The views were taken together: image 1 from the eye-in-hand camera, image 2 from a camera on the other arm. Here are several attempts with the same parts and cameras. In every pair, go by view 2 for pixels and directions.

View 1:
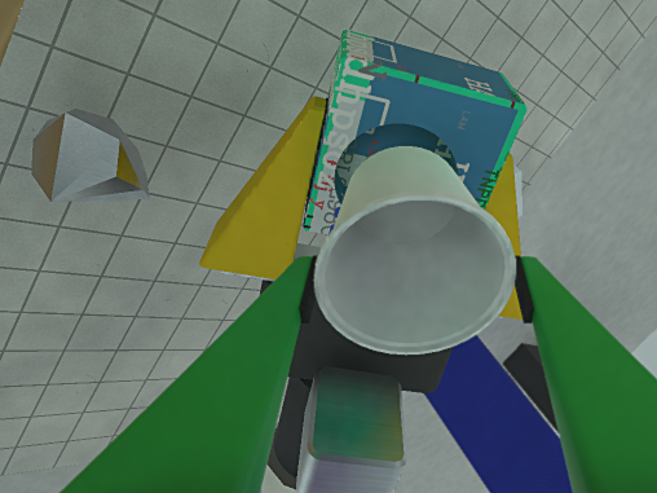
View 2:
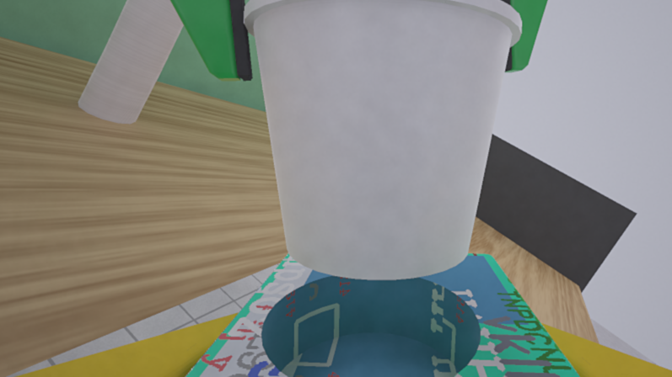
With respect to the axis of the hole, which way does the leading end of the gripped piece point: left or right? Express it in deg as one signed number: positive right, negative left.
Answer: 0

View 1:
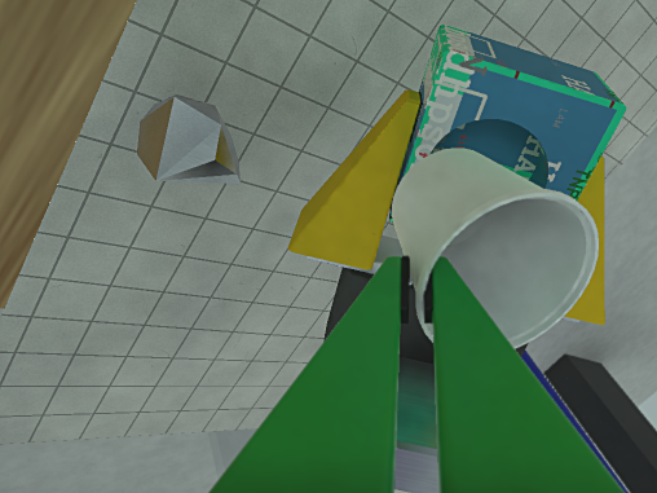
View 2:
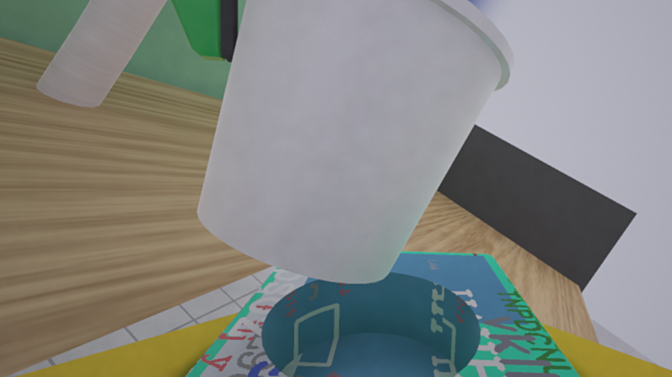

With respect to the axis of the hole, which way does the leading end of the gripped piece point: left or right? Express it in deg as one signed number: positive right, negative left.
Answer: -20
